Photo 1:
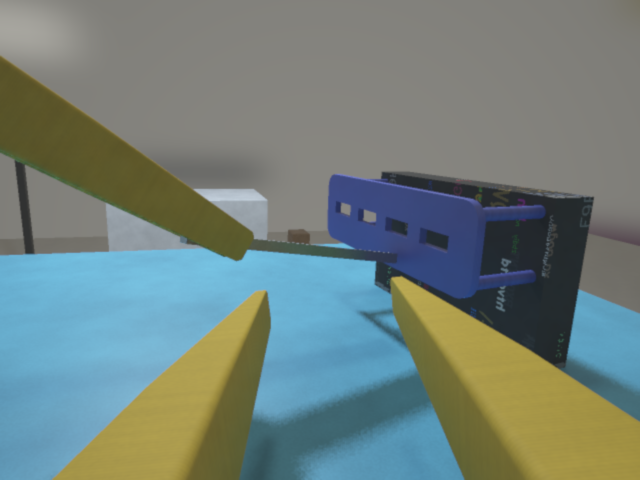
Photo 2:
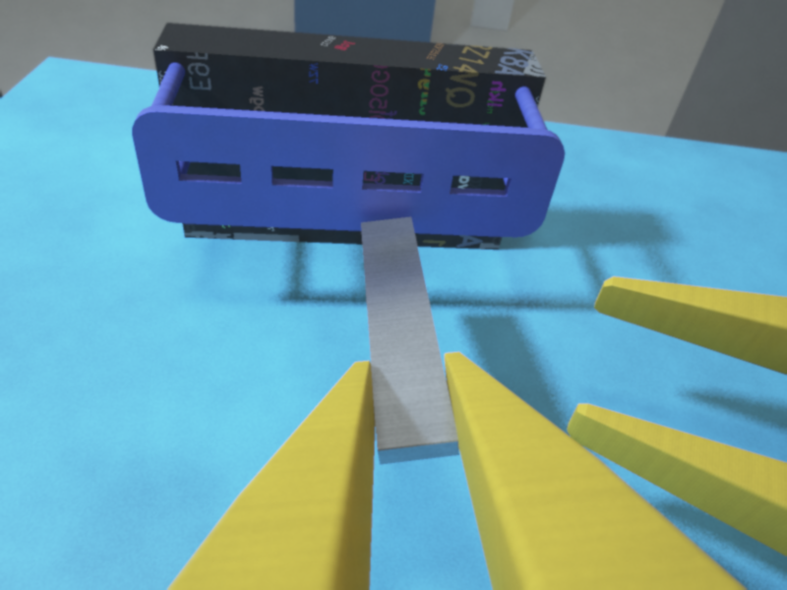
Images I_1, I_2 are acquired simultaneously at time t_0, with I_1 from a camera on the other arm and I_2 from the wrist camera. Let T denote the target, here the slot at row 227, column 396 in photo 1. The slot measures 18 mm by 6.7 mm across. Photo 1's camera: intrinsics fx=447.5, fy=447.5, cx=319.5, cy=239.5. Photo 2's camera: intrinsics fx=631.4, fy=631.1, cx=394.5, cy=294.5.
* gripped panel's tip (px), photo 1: (387,257)
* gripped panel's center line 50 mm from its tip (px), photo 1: (286,247)
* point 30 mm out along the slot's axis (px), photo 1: (336,230)
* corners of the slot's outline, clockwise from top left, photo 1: (385,216), (408,223), (406,238), (384,230)
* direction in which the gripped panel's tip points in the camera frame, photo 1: [0.89, 0.10, 0.44]
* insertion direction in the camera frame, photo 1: [0.91, -0.06, 0.40]
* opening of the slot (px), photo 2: (392,181)
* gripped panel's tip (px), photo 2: (386,225)
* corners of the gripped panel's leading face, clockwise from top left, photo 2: (360,222), (411,216), (412,229), (362,234)
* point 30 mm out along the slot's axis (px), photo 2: (398,246)
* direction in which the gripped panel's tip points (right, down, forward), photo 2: [-0.08, -0.57, 0.82]
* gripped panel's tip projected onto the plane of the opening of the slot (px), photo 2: (386,219)
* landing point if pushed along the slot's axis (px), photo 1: (393,256)
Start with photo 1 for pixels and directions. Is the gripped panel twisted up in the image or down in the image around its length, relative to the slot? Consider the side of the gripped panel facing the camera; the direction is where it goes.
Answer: up
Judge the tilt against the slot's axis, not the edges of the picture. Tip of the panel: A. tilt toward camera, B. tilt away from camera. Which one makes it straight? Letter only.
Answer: A
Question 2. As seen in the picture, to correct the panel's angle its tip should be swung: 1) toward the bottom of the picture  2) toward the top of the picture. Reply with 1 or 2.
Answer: 2
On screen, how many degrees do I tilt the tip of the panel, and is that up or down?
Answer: 9°, up
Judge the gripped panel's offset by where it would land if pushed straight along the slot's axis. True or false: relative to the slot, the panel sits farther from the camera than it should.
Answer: True
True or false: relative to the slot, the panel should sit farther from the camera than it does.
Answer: False
